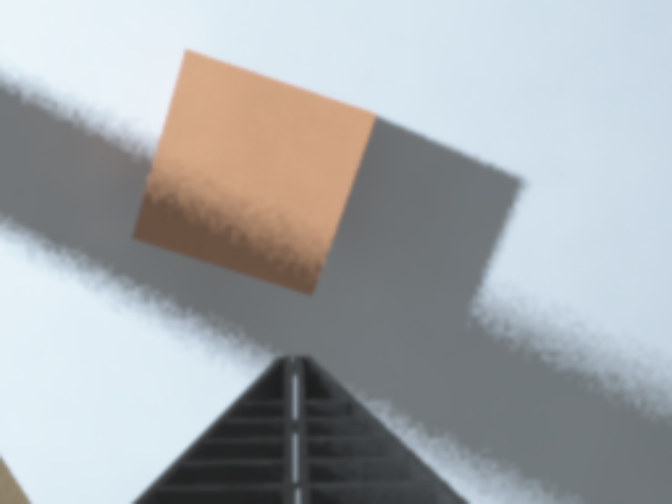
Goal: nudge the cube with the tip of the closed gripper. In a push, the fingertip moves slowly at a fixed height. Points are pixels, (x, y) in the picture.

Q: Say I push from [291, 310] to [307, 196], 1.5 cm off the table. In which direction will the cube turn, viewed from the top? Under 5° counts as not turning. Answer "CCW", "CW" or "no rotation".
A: CCW
